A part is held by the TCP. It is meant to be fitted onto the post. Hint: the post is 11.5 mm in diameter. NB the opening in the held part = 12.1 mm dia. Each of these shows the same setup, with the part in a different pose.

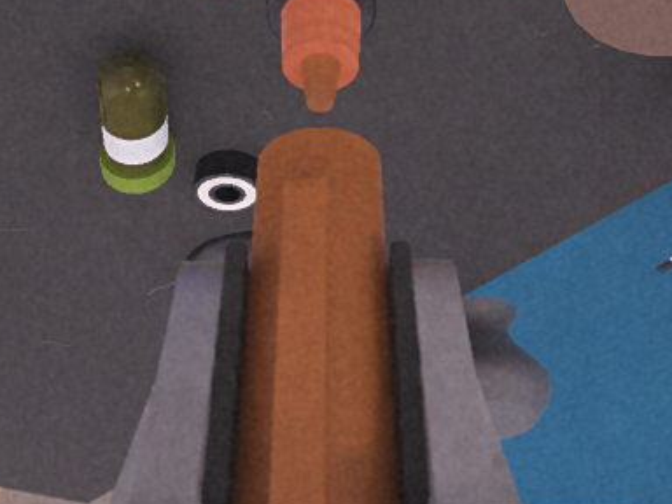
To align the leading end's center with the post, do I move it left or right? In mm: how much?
0 mm
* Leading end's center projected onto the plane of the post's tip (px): (320, 103)

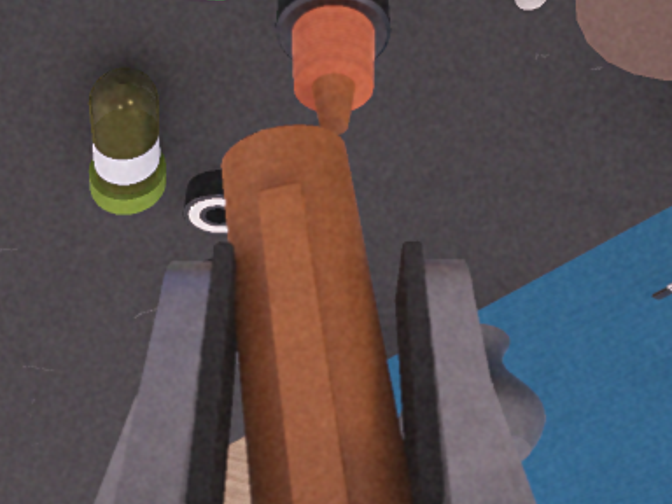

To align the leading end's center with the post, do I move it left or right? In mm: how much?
Right, 6 mm
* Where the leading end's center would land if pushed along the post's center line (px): (285, 127)

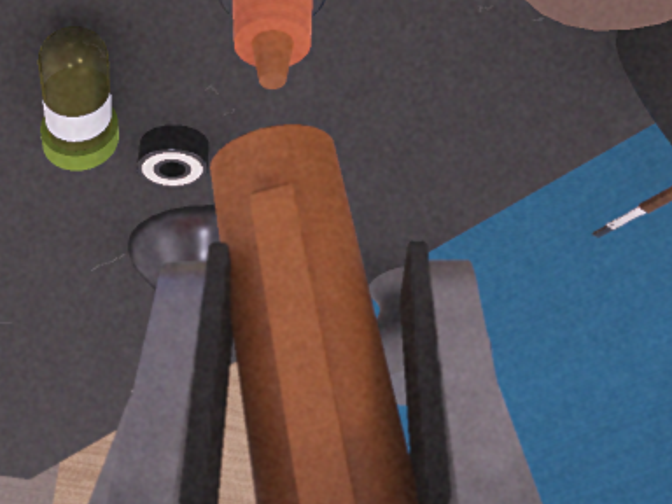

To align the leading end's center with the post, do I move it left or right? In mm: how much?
0 mm
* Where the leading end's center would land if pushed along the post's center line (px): (272, 79)

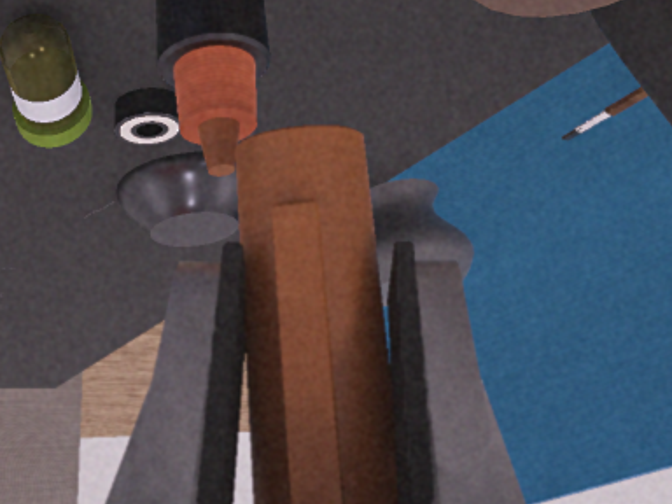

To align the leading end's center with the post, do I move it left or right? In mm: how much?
Left, 10 mm
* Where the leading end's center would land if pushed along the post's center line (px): (295, 108)

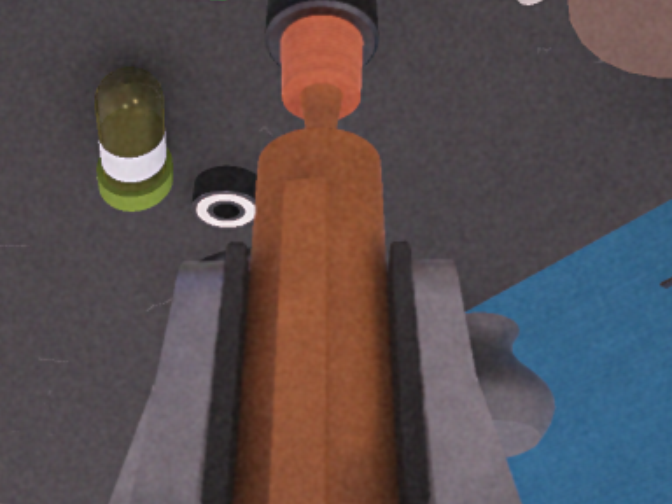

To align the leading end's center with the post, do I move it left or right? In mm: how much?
0 mm
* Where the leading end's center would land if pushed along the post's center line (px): (319, 136)

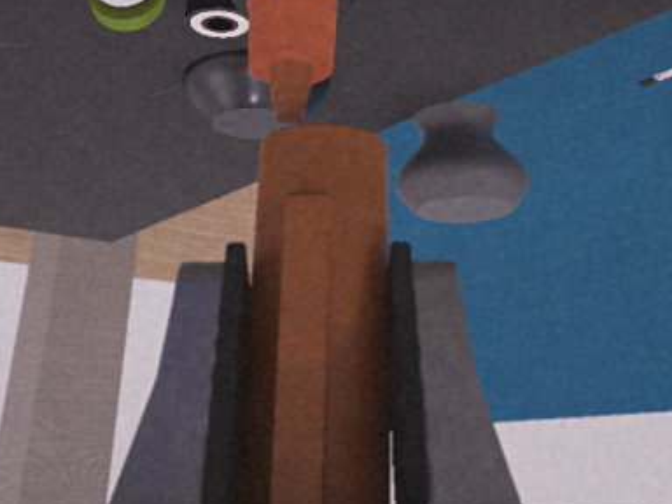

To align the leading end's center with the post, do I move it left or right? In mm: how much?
Left, 4 mm
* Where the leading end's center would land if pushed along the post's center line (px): (324, 120)

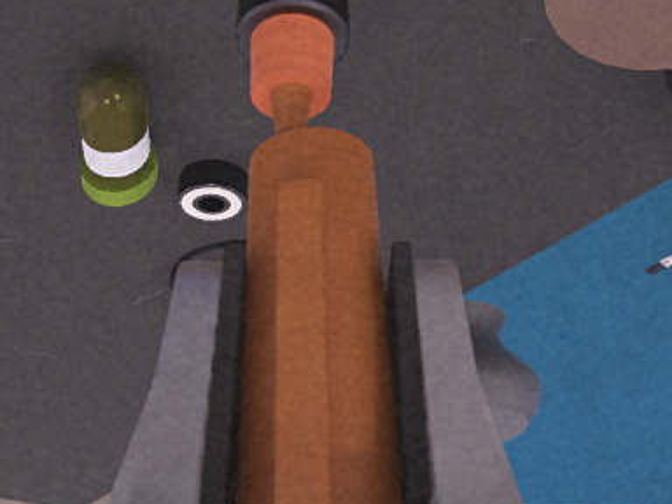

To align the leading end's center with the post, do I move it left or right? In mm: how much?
Left, 3 mm
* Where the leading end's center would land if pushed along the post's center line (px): (311, 135)

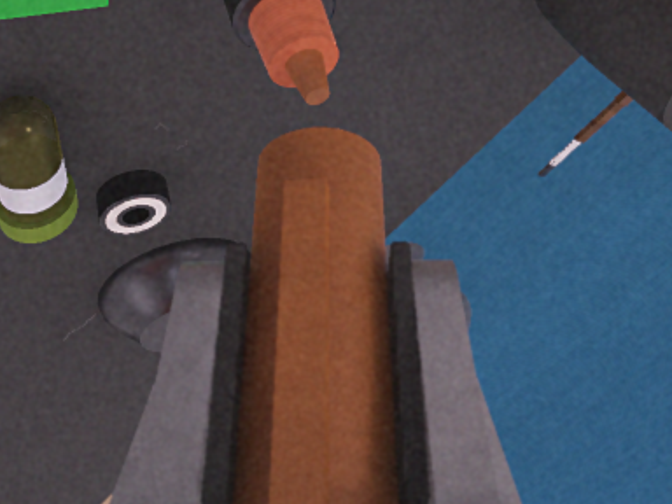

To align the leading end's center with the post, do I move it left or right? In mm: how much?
Right, 3 mm
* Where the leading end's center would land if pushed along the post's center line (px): (291, 85)
